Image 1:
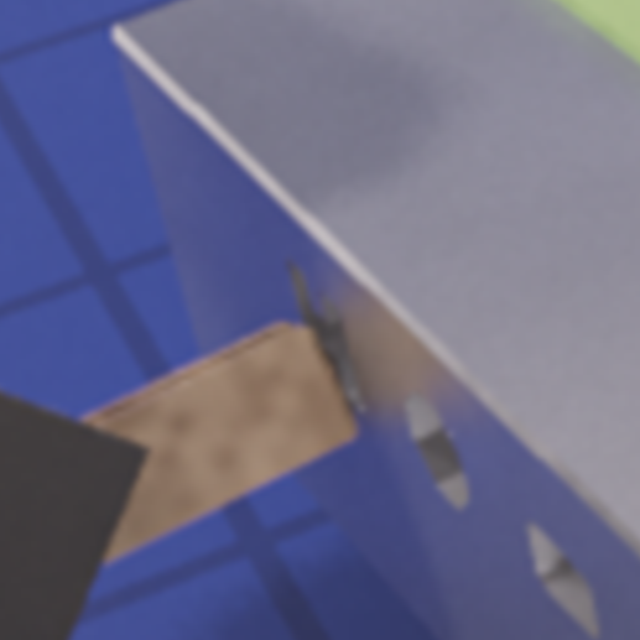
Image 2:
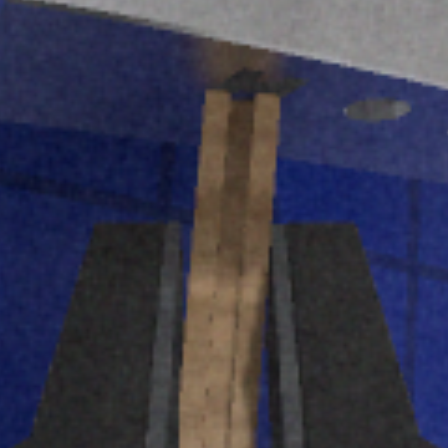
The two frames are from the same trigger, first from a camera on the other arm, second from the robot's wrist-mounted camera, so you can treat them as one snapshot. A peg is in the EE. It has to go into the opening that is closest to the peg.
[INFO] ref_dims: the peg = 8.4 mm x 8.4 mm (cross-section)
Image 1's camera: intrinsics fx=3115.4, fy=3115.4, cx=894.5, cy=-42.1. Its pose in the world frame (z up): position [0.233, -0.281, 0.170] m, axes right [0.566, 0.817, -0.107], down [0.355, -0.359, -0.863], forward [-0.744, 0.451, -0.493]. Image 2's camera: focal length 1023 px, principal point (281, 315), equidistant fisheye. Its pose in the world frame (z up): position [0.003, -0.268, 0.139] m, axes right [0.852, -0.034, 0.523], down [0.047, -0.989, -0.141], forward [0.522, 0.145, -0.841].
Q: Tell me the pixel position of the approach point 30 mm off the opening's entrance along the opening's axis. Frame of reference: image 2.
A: (265, 350)
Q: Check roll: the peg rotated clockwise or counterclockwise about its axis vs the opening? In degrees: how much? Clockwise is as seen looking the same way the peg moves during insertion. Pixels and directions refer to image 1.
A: 28° counterclockwise
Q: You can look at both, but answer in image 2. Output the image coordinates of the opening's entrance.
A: (257, 87)
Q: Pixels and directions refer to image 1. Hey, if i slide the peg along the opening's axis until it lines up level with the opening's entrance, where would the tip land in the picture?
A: (333, 371)
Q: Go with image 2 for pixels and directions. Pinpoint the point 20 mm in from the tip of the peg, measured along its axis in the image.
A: (229, 271)
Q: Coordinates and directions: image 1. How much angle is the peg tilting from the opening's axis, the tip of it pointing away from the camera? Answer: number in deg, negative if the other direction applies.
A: -6
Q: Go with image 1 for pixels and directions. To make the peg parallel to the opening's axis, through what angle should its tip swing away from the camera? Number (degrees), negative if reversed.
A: 6
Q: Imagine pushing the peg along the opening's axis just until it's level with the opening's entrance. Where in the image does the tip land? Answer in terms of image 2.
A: (242, 96)
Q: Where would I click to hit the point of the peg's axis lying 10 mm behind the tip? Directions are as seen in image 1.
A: (192, 440)
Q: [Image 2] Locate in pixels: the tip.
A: (242, 101)
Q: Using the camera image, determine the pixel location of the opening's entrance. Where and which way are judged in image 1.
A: (325, 334)
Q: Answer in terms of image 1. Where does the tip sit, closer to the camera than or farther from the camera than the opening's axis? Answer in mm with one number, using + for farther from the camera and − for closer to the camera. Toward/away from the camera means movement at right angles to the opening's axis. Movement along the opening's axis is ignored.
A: 2.0
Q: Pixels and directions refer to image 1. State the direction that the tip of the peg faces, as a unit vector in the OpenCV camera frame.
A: [0.85, -0.40, 0.35]
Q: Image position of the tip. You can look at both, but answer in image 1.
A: (325, 375)
